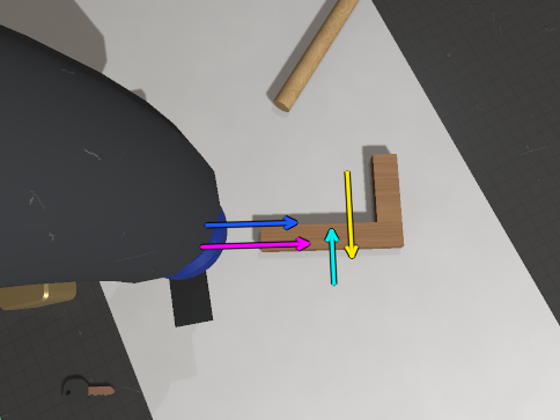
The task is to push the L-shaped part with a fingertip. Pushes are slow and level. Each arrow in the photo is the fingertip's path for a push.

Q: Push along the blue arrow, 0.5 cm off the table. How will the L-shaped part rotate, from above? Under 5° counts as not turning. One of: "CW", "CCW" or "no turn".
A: no turn
